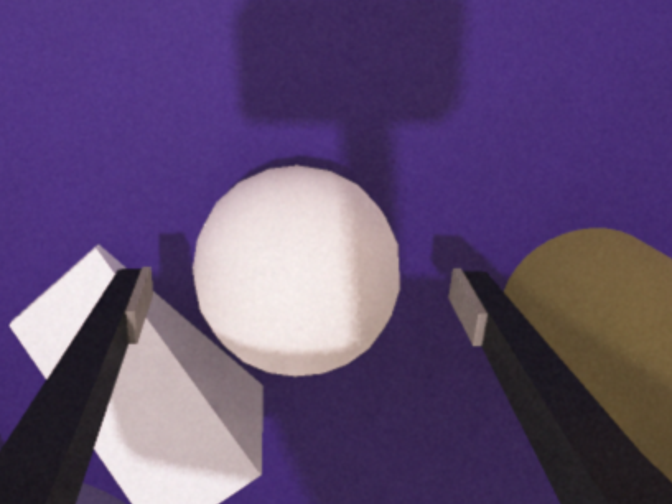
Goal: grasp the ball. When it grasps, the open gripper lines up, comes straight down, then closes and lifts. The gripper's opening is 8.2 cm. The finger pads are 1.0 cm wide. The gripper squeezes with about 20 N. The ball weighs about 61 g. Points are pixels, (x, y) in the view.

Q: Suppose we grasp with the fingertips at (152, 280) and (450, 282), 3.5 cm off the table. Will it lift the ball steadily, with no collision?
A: Yes
